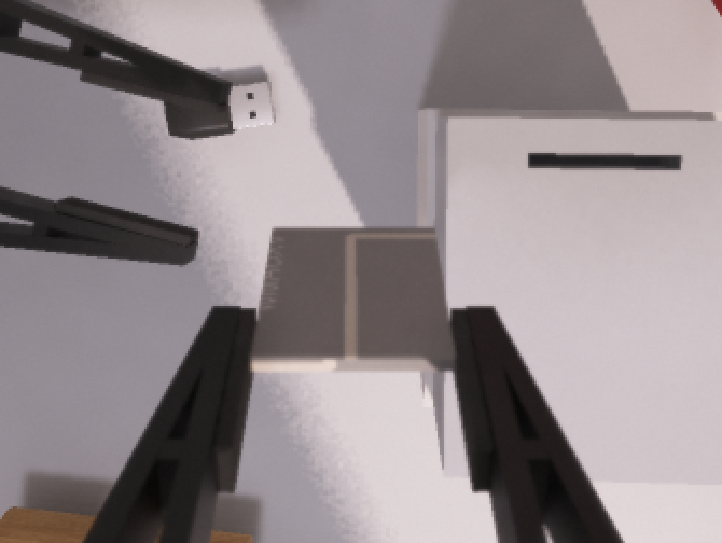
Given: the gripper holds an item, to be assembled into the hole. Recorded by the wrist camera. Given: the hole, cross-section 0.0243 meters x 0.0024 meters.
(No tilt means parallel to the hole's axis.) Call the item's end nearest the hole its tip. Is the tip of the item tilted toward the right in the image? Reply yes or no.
no
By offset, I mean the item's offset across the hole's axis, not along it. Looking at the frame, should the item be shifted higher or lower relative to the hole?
Higher
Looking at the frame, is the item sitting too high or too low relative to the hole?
Too low
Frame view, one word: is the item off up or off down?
down
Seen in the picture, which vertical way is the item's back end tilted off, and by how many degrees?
Down, 22°
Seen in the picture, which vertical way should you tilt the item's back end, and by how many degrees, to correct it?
Up, 22°
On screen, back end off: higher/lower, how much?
Lower, 22°
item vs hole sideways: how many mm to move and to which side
39.8 mm, right
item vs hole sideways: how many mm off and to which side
39.8 mm, left
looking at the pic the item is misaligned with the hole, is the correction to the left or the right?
to the right
